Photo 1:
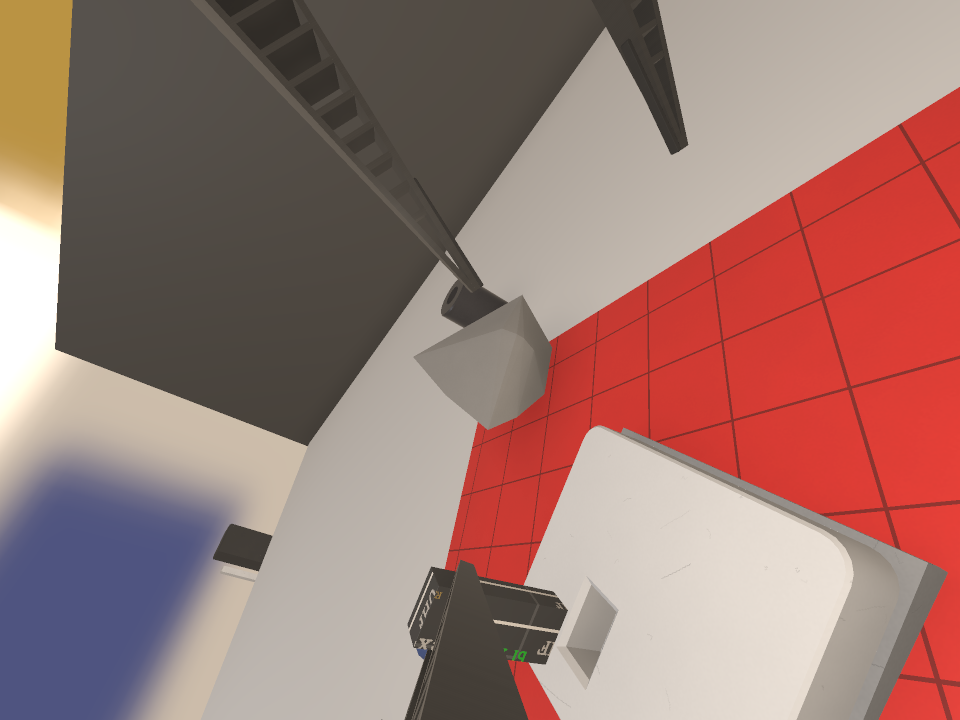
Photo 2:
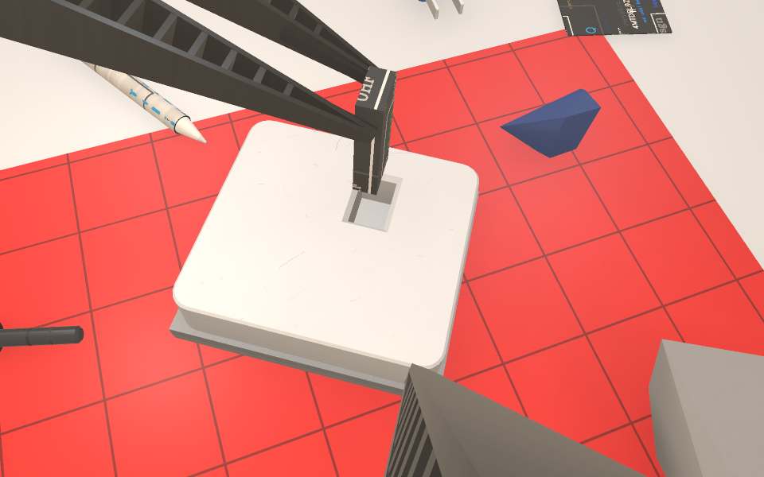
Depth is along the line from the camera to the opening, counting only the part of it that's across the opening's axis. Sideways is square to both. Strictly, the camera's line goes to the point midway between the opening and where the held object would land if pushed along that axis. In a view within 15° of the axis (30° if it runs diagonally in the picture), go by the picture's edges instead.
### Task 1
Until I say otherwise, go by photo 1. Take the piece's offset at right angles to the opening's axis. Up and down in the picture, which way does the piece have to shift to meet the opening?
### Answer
Up
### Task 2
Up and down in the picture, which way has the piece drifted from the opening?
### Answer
Down
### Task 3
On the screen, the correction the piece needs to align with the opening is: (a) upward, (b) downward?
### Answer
(a) upward
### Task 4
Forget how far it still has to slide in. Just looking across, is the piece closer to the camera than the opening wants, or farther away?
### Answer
closer
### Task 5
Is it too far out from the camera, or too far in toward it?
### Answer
Too far in toward the camera, 1.4 mm.
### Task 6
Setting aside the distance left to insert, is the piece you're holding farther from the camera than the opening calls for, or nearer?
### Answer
Nearer
